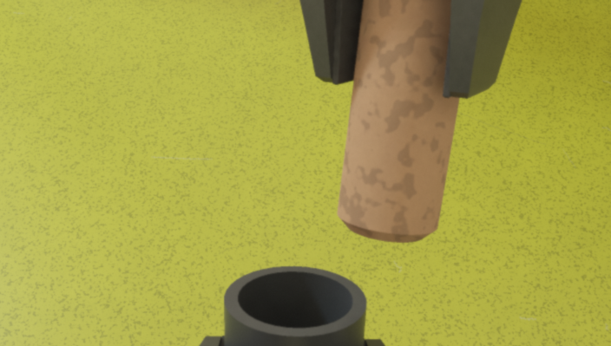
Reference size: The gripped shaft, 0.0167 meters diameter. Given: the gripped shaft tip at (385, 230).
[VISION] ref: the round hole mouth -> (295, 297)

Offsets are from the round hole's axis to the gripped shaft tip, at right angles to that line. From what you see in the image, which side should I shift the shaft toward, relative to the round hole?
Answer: The left
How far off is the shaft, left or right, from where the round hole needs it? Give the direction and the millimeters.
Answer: 14.3 mm right
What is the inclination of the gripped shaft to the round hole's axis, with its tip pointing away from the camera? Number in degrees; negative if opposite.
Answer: -6.3
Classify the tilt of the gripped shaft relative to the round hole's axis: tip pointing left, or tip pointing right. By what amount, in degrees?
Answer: 3.6° left
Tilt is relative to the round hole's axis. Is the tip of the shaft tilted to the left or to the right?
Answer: The tip is tilted to the left.
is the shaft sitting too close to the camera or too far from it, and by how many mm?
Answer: too far from the camera, 4.7 mm
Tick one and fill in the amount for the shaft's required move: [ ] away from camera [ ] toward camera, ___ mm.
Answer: Toward camera, 4.7 mm
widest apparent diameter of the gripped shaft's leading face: 77 px
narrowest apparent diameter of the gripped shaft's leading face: 20 px
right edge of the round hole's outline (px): (353, 301)
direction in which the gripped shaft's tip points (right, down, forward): [-0.10, 0.96, 0.25]
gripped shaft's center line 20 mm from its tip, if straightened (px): (395, 111)
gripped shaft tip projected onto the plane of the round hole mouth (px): (380, 290)
